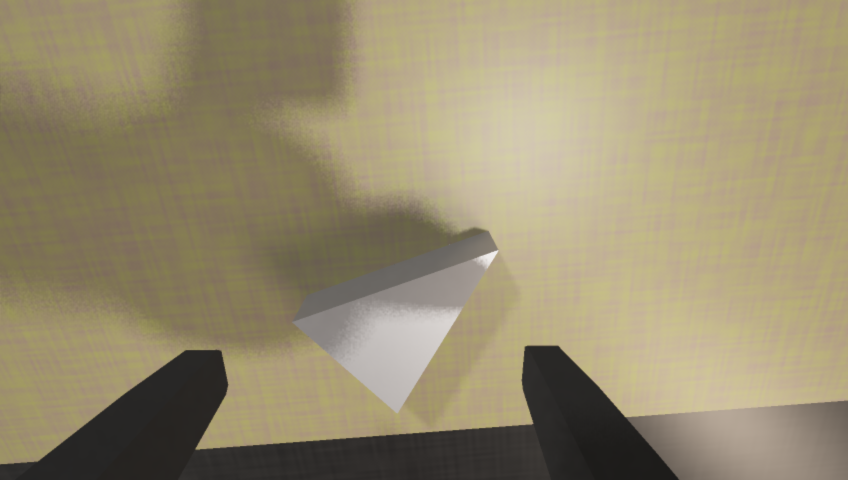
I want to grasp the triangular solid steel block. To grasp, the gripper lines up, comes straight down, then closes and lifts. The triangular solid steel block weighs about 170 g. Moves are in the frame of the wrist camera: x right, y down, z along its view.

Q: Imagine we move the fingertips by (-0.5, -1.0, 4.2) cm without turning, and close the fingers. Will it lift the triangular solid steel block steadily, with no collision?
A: Yes
